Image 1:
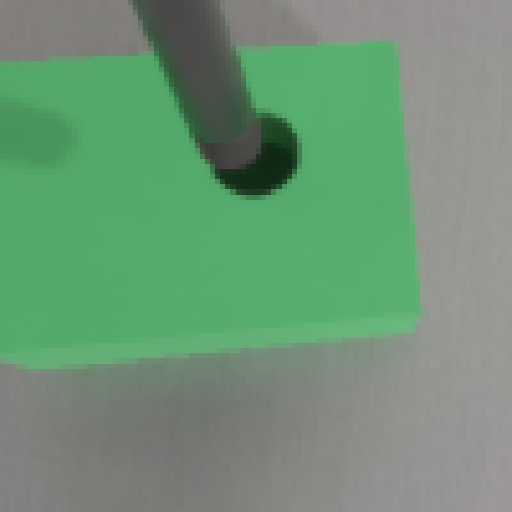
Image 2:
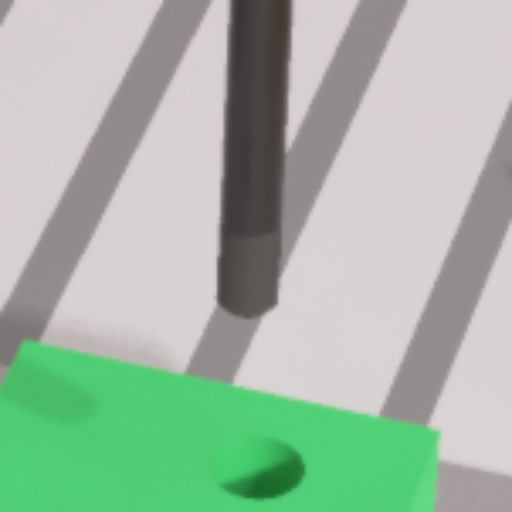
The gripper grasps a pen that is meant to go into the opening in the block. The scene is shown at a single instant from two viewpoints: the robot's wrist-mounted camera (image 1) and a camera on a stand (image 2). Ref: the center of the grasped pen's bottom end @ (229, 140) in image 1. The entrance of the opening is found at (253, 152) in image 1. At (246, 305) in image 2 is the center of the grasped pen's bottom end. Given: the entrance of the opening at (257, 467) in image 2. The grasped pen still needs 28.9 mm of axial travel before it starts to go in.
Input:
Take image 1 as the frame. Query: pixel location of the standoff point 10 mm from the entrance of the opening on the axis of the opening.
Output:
(250, 140)
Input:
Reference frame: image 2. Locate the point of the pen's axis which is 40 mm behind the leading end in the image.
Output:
(260, 28)
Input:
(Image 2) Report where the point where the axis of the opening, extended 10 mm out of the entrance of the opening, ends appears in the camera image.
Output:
(260, 408)
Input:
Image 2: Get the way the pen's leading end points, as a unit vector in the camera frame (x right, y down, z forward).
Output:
[-0.07, 0.83, 0.55]
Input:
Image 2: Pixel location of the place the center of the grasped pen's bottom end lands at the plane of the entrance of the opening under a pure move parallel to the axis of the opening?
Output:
(237, 480)
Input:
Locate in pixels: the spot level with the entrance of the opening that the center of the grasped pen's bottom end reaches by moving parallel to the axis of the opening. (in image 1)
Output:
(242, 176)
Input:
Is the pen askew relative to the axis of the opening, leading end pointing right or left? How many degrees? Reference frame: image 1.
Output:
Right, 2.3 deg
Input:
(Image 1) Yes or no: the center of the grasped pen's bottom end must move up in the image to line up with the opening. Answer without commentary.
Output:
Yes
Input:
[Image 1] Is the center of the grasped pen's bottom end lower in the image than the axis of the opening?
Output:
Yes
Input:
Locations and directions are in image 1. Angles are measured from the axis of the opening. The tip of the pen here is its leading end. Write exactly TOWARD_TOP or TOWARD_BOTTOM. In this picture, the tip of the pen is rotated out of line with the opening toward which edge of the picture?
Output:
TOWARD_BOTTOM
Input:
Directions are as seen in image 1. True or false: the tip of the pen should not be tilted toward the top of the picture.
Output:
False
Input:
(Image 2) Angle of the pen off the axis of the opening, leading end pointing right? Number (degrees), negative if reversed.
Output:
0.3
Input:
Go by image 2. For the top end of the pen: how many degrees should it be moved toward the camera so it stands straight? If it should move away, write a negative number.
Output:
+5.7°
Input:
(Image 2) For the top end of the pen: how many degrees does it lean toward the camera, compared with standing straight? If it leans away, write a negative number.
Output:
-5.7°
